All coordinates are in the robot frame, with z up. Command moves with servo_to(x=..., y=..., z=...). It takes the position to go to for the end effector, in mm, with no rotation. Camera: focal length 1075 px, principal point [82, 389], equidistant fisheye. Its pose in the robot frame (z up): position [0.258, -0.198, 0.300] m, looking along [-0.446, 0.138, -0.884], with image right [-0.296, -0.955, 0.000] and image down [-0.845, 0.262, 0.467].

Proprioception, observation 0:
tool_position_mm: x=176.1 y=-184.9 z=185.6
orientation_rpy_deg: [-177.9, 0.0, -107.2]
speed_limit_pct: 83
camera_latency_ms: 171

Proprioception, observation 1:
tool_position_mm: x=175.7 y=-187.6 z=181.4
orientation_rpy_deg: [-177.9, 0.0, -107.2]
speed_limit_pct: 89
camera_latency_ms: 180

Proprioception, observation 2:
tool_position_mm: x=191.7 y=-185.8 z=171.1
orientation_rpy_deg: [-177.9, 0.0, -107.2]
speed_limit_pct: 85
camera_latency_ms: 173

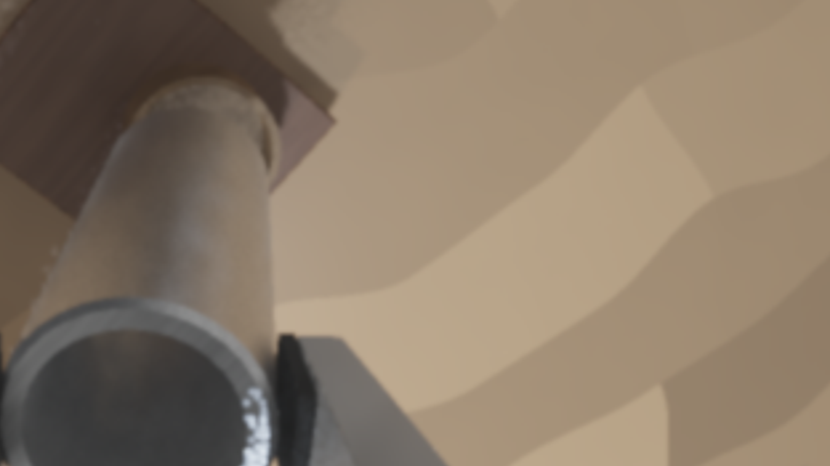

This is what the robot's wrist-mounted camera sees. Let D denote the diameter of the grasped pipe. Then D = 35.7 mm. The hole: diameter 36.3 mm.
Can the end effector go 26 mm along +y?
servo_to(x=191.7, y=-159.8, z=171.1)
